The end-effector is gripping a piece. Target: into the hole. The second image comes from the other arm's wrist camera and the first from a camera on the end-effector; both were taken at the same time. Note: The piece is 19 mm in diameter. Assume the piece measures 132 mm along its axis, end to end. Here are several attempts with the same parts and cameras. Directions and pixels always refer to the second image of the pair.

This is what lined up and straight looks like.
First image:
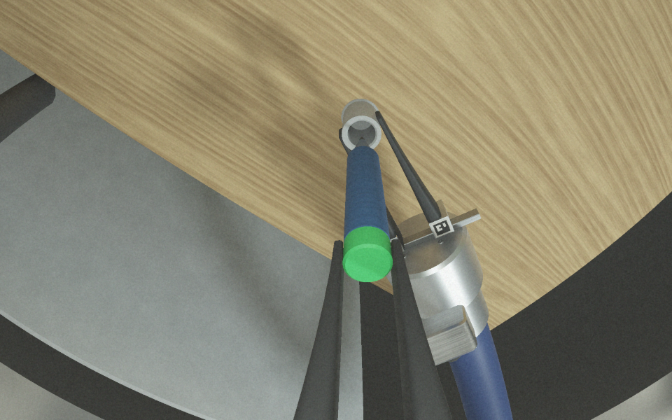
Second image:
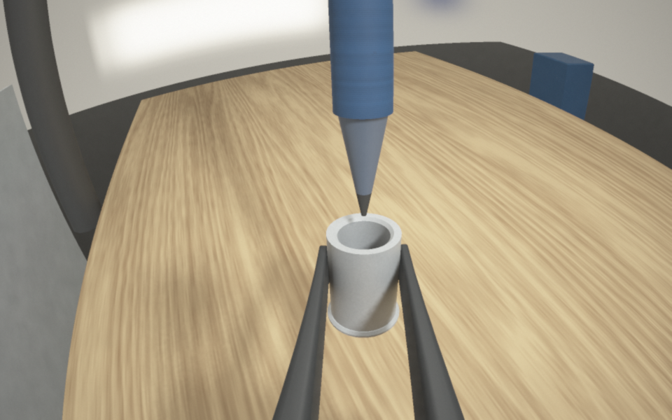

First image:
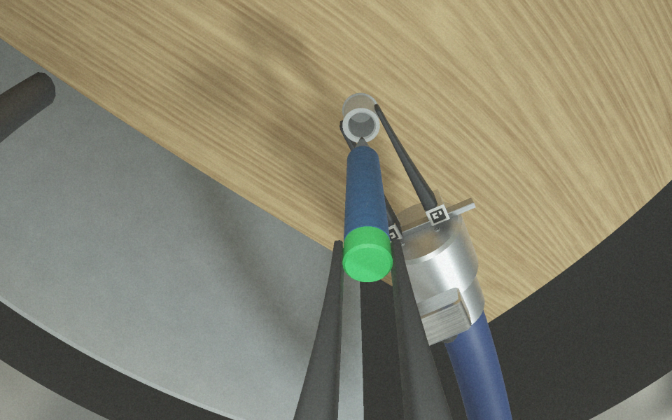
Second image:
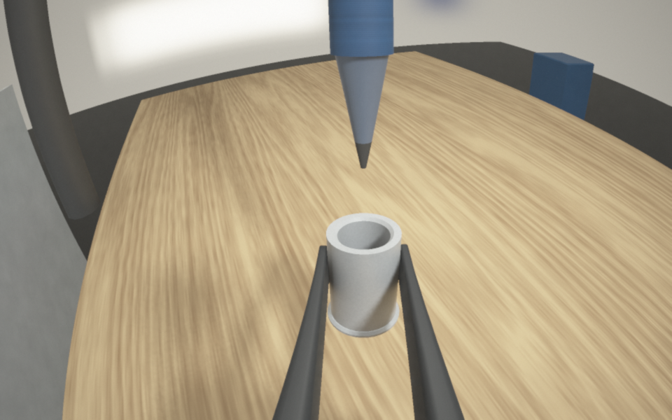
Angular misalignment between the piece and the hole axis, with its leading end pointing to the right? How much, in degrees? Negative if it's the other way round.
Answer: 0

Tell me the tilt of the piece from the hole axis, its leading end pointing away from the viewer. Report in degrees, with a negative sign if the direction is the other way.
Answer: 0
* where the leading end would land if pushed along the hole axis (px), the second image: (363, 232)

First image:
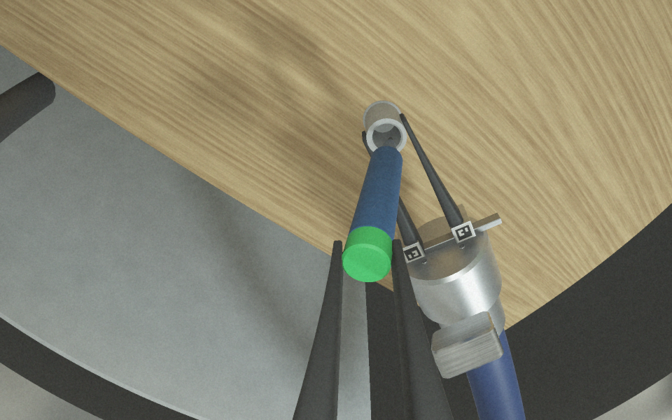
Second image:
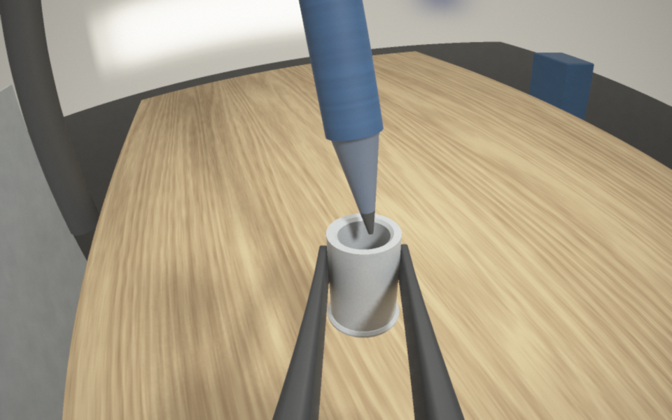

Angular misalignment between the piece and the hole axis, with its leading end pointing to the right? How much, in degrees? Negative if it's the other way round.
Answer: 8

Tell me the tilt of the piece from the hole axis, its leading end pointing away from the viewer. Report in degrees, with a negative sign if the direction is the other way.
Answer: -3
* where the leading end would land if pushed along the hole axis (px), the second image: (370, 233)
